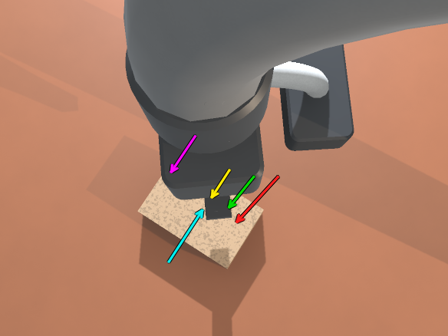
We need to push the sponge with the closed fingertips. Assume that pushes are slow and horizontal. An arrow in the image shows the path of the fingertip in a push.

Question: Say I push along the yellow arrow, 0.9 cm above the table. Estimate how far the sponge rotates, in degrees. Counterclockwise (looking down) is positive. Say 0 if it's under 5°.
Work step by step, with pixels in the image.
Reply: The push goes from (229, 170) to (211, 197).
In the image, it goes mostly down.
The center of mass is at (201, 212).
The push's line passes through the center of mass.
Pushing down, through the center of mass, slides it with almost no turn.
Answer: 0
